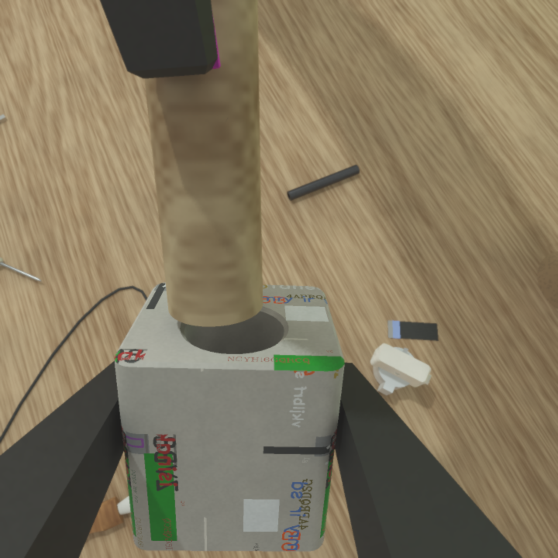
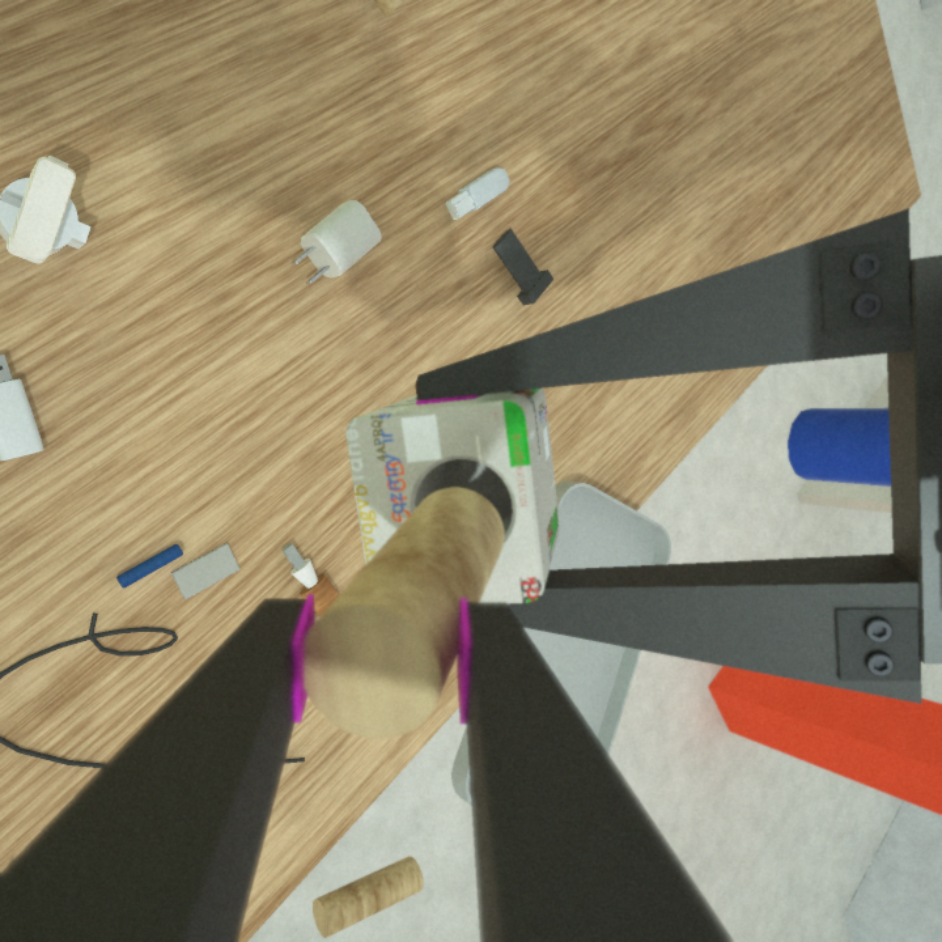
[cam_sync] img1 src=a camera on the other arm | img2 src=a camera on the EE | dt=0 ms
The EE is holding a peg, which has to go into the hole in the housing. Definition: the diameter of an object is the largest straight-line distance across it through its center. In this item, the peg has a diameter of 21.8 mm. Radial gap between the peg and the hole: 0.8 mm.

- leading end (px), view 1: x=216, y=304
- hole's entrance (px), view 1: x=235, y=325
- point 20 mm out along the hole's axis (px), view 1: x=235, y=244
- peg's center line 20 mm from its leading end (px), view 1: x=211, y=221
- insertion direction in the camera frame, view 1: [-0.05, 0.93, 0.38]
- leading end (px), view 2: x=457, y=533
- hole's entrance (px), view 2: x=462, y=509
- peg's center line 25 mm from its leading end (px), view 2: x=432, y=573
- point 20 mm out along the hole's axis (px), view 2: x=444, y=531
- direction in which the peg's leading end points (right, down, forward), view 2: [0.18, -0.24, 0.95]
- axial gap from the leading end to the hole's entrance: 0.49 cm
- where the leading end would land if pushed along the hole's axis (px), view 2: x=461, y=527
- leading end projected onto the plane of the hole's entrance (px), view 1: x=216, y=323

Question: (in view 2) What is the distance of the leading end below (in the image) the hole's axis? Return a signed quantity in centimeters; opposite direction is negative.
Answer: 0.45

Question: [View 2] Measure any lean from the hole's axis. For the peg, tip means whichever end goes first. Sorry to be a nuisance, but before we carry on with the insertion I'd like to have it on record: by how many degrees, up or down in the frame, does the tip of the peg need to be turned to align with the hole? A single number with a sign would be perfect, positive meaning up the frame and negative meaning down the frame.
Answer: -3°

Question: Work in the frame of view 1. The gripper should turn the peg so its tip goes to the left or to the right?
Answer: So the tip goes to the left.
